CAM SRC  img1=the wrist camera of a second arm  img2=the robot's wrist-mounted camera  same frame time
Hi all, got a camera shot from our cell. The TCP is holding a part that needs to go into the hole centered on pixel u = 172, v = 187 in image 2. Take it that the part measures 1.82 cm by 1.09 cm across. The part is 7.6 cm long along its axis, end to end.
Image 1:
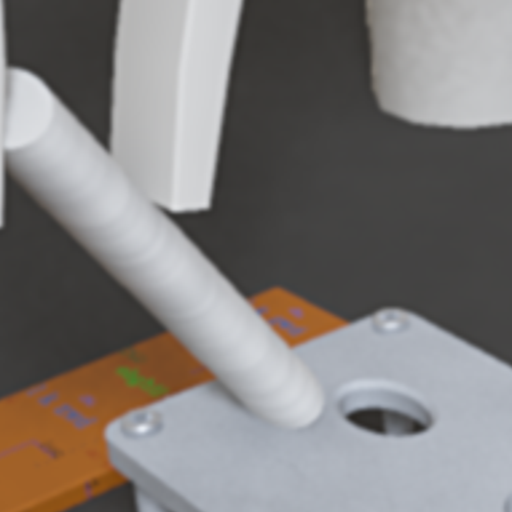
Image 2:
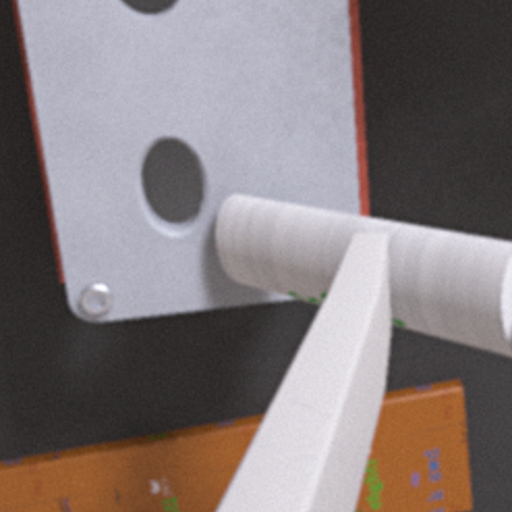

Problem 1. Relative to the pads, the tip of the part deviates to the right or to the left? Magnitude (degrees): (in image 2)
left, 46 degrees
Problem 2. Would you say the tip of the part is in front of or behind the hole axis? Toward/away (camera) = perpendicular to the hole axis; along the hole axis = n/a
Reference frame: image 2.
behind
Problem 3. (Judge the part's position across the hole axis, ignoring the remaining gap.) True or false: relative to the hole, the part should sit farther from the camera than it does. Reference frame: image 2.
False
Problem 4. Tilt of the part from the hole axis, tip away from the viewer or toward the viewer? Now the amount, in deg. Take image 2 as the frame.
away, 11 degrees
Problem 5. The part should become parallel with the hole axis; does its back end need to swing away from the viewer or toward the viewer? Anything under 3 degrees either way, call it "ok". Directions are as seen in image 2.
away
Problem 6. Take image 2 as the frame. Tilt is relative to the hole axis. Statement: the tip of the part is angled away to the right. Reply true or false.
false
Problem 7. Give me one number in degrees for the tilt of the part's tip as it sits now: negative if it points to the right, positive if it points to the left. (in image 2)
+32°
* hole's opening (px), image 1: (384, 407)
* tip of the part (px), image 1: (281, 391)
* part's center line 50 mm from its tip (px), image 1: (113, 219)
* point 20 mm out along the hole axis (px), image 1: (375, 297)
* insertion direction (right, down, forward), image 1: [0.02, 0.90, 0.43]
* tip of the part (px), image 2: (239, 239)
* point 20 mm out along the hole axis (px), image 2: (171, 224)
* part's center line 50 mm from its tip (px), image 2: (410, 277)
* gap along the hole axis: 3 mm
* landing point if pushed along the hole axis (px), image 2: (238, 233)
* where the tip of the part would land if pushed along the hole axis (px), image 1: (283, 409)
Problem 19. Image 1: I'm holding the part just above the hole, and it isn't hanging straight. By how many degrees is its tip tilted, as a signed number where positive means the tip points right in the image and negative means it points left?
23°
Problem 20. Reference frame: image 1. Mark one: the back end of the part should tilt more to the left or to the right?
right
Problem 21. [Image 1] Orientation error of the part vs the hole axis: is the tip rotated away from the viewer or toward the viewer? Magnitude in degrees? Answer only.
away, 26 degrees
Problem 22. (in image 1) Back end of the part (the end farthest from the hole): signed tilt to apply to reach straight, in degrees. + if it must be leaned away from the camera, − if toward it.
26°
